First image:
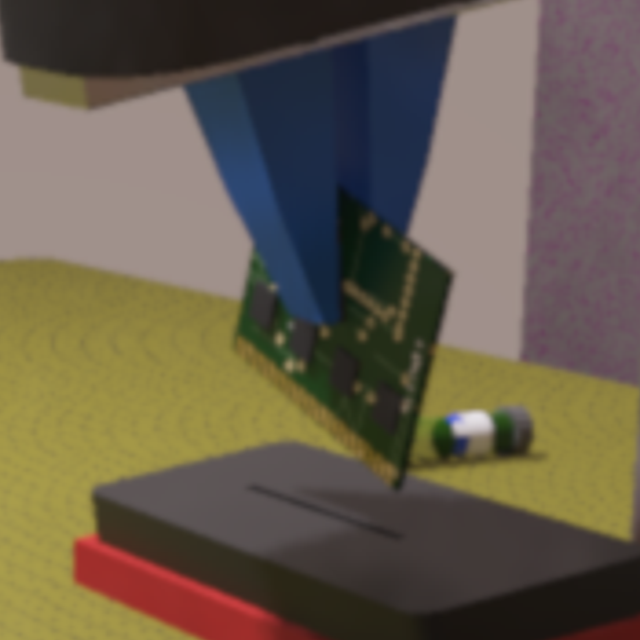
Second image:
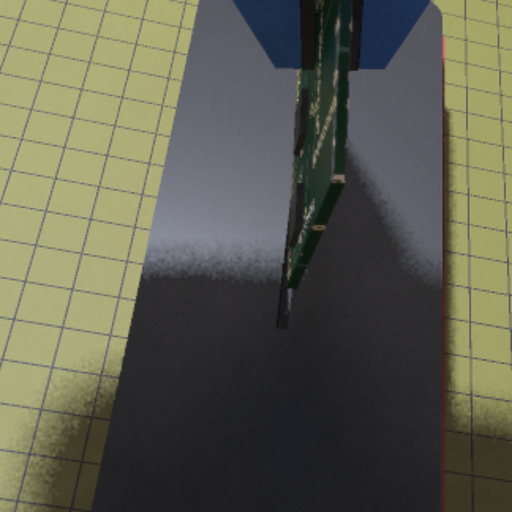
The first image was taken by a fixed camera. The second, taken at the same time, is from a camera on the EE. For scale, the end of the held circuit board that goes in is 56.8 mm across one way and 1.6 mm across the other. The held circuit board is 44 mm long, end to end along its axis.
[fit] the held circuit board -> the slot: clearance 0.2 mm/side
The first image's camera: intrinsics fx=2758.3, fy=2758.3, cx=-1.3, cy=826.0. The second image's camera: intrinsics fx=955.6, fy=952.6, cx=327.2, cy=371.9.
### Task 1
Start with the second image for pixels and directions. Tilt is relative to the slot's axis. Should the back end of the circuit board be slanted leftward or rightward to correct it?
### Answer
It should be slanted leftward.
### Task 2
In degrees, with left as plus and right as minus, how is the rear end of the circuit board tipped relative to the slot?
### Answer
-6°
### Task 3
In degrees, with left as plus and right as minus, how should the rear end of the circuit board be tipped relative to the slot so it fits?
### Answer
+6°
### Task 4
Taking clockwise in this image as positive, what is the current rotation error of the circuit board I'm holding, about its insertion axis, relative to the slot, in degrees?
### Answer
-4°
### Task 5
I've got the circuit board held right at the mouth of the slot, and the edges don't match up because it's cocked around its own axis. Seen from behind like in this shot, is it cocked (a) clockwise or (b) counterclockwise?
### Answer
b
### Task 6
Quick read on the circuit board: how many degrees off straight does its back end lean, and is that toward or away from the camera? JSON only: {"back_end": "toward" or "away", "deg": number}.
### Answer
{"back_end": "toward", "deg": 21}
